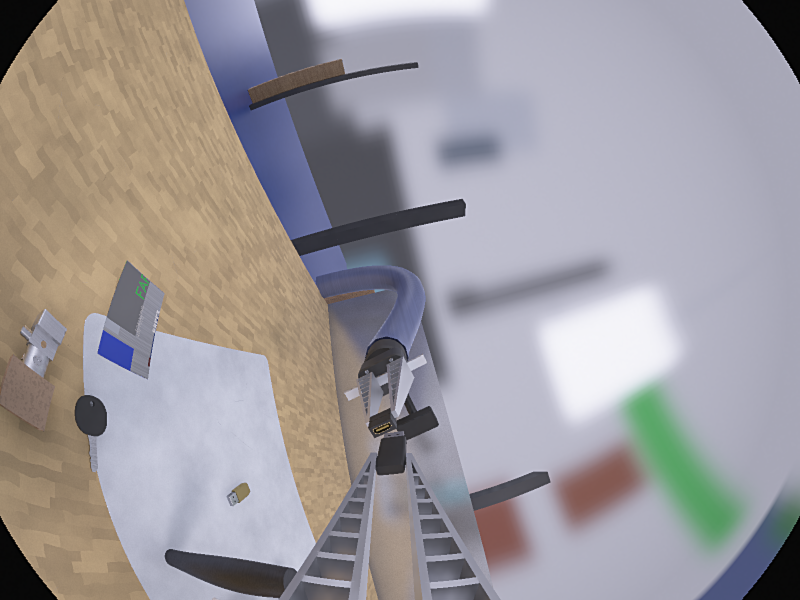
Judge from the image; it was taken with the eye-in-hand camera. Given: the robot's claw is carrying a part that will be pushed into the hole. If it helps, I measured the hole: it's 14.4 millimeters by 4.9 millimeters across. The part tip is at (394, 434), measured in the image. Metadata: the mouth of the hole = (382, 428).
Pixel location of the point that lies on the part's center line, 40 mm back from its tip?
(390, 466)

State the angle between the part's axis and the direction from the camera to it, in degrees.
30 deg

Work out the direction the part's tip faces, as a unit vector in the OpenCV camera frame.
[0.04, -0.05, 1.00]

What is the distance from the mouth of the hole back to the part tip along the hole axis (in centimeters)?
1.59 cm

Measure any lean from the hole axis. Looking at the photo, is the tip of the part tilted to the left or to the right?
To the right.

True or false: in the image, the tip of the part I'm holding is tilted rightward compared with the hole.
True

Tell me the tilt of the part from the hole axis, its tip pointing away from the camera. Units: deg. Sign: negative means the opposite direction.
-2

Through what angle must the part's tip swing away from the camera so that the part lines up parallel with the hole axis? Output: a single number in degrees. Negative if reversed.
2

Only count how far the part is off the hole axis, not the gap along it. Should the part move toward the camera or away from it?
away

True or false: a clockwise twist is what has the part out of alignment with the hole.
True
